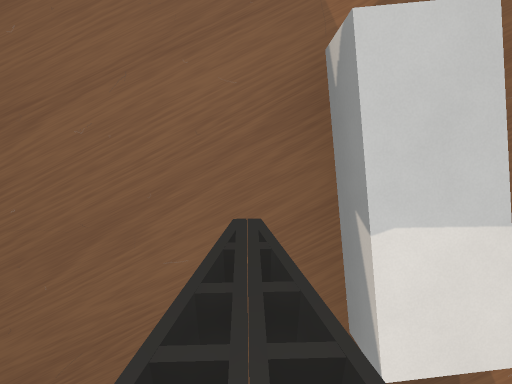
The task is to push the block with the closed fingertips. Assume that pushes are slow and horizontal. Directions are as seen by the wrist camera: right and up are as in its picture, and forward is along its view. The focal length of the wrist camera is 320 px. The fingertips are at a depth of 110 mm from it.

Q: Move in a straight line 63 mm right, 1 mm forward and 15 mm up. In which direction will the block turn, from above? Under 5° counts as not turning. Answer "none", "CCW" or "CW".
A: none

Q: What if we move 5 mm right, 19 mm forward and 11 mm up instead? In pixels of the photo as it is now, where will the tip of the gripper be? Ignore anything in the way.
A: (262, 205)
